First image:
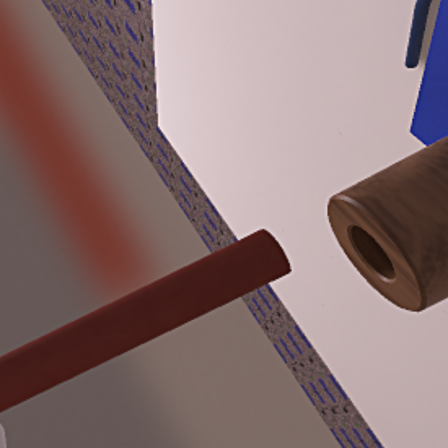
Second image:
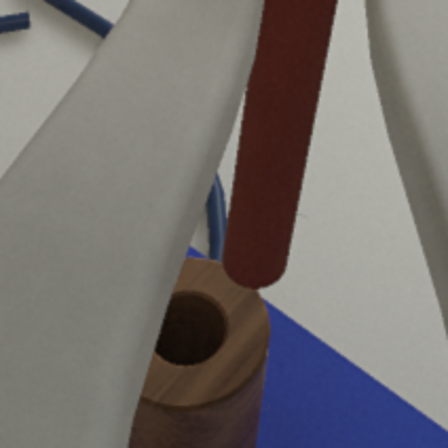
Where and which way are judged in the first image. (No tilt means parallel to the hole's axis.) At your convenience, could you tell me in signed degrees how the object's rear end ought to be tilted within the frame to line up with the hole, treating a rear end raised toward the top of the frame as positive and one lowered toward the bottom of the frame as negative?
-2°

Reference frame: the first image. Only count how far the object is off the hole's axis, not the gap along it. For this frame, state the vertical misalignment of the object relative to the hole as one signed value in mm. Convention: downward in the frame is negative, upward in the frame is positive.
+6 mm

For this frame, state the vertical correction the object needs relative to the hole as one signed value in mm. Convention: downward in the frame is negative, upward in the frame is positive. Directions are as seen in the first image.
-6 mm

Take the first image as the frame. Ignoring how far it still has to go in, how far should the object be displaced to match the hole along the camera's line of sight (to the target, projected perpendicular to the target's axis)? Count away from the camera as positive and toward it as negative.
+3 mm

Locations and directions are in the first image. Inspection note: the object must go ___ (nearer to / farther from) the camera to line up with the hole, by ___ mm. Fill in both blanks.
Farther from, 3 mm

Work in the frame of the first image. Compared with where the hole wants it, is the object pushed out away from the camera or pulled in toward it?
Pulled in
